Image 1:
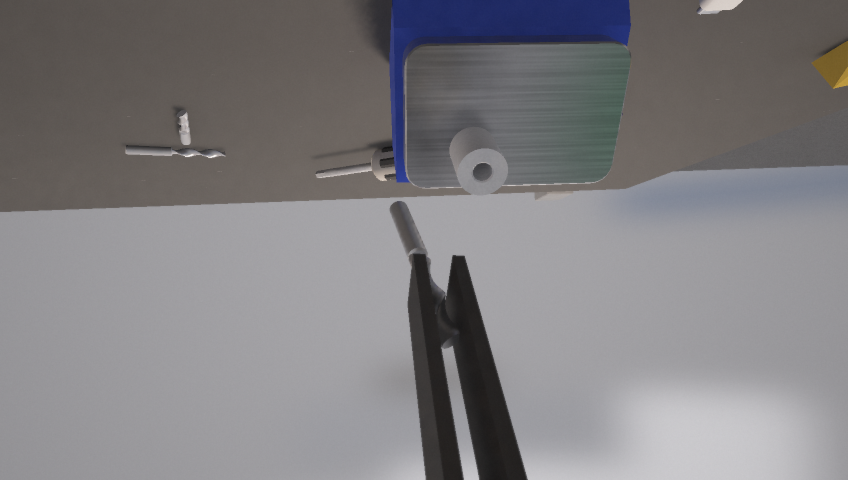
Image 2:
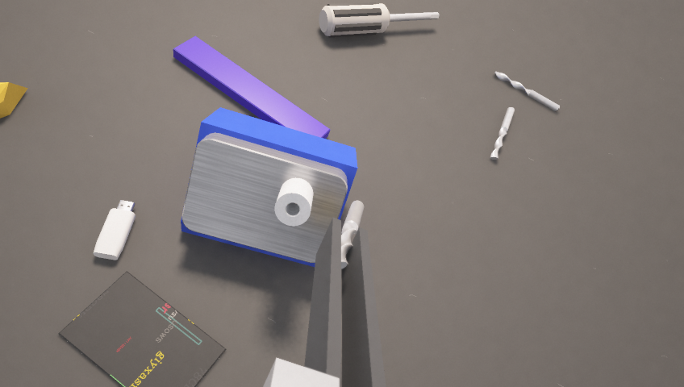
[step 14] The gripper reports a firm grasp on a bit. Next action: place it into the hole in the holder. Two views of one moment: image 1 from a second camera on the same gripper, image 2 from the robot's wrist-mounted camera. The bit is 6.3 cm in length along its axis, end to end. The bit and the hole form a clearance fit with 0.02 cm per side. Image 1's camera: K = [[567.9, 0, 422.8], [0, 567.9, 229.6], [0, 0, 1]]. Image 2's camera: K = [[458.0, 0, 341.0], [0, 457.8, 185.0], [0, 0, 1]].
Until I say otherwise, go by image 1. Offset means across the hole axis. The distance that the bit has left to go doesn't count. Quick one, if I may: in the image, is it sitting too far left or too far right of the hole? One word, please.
left

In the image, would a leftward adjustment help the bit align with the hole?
No

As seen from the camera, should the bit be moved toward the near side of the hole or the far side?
near

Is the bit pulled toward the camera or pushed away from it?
pushed

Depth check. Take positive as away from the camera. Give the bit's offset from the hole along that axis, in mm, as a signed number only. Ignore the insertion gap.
+3.8

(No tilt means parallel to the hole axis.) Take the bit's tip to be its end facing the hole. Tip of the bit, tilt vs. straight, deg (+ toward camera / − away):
5°

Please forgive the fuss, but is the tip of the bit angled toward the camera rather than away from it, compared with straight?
Yes

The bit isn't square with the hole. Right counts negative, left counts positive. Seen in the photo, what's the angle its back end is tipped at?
-8°

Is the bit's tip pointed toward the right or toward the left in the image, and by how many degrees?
Toward the left, 8°

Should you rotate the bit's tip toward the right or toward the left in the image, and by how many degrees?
Toward the right, 8°
